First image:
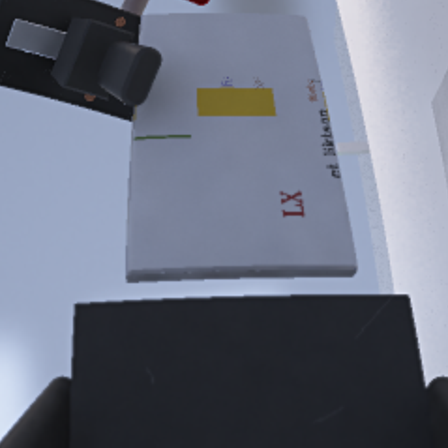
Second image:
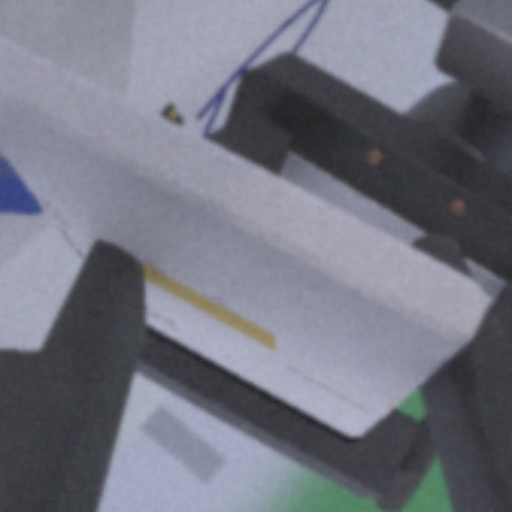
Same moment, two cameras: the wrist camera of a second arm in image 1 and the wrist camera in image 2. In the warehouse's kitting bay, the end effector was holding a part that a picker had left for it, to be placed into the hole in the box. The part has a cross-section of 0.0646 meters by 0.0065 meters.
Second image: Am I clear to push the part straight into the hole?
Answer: Yes. It's lined up and straight, so push it straight in.
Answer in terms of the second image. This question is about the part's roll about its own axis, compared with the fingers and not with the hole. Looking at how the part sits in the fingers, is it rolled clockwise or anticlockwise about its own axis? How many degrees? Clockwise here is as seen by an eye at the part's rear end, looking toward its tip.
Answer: clockwise, 29 deg
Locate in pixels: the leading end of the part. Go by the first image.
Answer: (244, 274)
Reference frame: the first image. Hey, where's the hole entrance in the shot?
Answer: (245, 310)
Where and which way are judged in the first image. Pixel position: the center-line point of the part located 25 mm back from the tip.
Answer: (238, 201)
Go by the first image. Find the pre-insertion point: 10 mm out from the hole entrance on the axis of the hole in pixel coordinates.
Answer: (243, 277)
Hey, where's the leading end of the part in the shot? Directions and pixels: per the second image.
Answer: (238, 358)
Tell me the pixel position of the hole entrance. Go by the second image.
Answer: (241, 366)
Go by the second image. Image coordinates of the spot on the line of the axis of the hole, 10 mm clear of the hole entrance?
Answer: (239, 359)
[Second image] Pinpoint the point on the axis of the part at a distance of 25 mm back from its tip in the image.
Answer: (233, 338)
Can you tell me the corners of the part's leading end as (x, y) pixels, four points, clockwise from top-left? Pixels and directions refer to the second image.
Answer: (125, 283), (366, 417), (356, 435), (114, 300)
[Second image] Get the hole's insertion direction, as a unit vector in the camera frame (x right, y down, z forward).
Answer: [0.00, 0.25, 0.97]
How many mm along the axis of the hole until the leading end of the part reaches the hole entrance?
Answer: 11.0 mm
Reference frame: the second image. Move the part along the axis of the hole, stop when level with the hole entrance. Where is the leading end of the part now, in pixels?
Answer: (240, 366)
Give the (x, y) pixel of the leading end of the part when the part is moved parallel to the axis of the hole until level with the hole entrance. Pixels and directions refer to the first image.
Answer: (246, 310)
